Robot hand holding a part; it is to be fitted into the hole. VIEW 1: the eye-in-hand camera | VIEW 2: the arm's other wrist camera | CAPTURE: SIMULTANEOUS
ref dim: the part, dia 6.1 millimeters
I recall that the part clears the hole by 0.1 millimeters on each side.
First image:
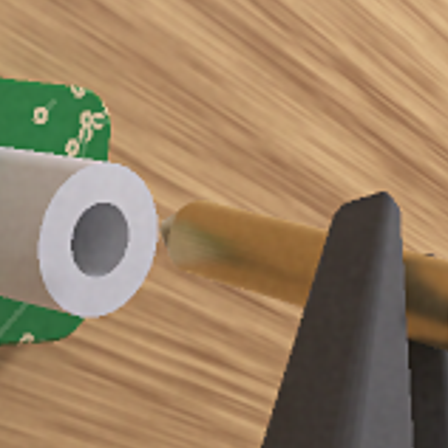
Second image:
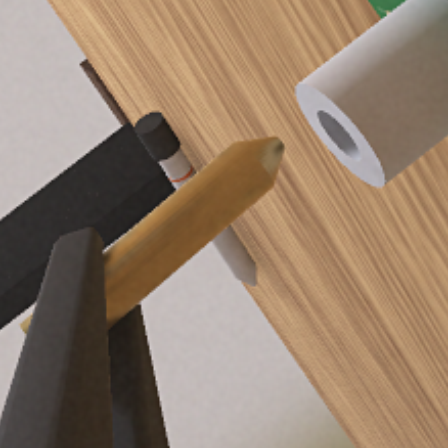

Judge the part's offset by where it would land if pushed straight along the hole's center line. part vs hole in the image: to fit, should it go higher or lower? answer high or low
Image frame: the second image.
low

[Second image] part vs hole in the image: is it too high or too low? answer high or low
high

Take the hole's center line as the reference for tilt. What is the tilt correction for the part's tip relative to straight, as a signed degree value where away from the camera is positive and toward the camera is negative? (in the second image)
-3°

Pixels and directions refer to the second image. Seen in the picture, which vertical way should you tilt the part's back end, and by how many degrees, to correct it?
Up, 3°

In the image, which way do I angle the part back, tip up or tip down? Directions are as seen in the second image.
Tip down

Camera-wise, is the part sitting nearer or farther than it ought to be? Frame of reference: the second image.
farther

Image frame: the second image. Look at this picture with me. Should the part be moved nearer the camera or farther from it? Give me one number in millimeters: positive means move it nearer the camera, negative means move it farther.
+1.0 mm

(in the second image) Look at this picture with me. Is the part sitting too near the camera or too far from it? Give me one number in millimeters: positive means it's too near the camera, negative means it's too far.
-1.0 mm
